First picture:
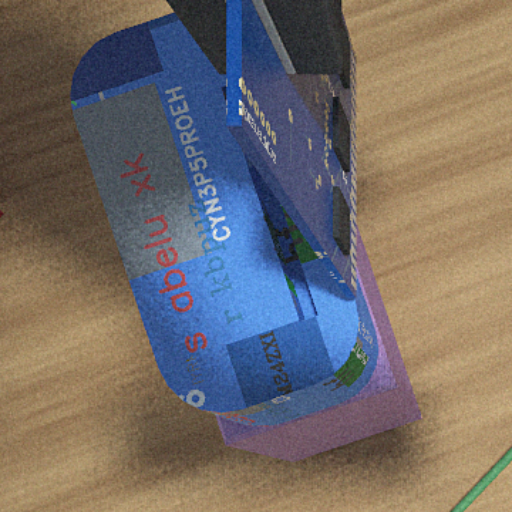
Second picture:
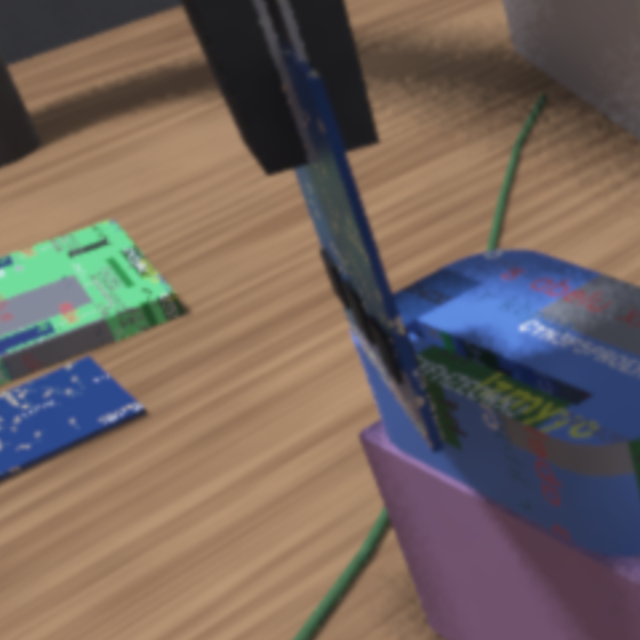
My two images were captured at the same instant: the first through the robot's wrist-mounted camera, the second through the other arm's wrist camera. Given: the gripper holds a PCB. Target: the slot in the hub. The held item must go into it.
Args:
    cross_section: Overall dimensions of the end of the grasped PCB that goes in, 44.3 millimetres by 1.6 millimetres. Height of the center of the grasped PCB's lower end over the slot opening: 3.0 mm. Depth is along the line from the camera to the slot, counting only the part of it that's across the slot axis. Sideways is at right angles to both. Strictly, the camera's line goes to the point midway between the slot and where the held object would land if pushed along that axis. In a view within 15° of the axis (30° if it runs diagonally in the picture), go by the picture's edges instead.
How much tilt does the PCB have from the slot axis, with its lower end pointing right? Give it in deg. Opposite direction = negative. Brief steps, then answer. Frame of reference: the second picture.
Lower end at [395, 387]
30 mm back along its center line: [333, 210]
If it were straight, that would be at [333, 210]
The difference has a component of 0.0 px right
At about 7.36 px/mm, that's 0.0 / 7.36 = 0.0 mm
Its upper end leans asin(0.0 / 30) = 0° that way
Answer: 0

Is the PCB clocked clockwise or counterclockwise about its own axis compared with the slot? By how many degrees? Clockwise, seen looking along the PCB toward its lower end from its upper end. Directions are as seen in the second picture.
Clockwise, 19°

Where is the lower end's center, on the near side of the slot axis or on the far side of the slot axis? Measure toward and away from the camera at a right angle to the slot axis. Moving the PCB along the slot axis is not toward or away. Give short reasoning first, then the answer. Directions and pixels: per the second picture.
The second picture: lower end at [395, 387], slot at [490, 359]
The first picture: lower end at [351, 177], slot at [269, 201]
Let g be the gap along the axis, d the offset away from the second picture's camera, and s the offset to the right in the second picture
s ≈ -15.3 mm
In the second picture it looks -0.4 mm out along the axis: 0.88 g + 0.48 d + 0.02 s = -0.4
In the first picture it looks -4.7 mm out along the axis: 0.5 g - 0.6 d + 0.62 s = -4.7
Solving: g = 2.9 mm, d = -5.5 mm
Answer: Near side

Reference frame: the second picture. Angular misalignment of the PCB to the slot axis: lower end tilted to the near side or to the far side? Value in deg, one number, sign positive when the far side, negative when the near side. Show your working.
If it were straight, the PCB would be seen about 61° from end-on
It's seen about 61° from end-on
Its upper end leans 61 - 61 = 0°
Answer: 0
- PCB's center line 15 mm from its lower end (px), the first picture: [331, 130]
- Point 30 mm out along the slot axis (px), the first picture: [197, 103]
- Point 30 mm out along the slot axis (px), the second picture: [440, 188]
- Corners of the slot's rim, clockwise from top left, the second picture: [398, 328], [416, 318], [594, 394], [576, 406]
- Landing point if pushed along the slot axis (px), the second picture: [400, 403]
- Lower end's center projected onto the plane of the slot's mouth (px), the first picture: [355, 185]
